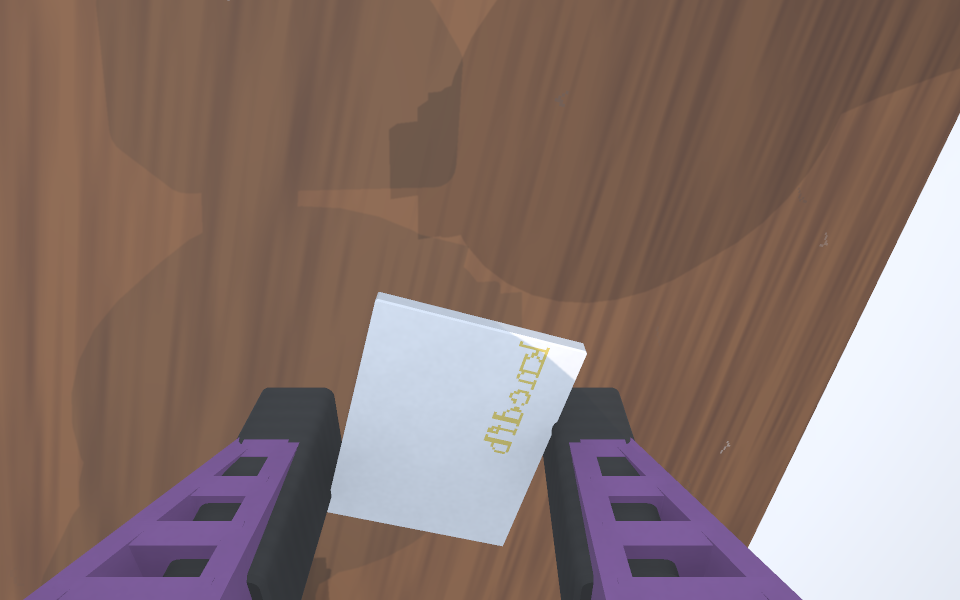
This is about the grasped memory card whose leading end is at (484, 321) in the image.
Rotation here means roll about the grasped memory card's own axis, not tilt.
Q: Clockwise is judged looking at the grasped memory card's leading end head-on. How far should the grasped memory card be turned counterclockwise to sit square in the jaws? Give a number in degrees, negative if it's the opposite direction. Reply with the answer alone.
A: -1
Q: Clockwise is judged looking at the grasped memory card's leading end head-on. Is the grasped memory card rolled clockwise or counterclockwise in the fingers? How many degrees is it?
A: counterclockwise, 1°
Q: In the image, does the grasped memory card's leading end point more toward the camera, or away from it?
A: toward
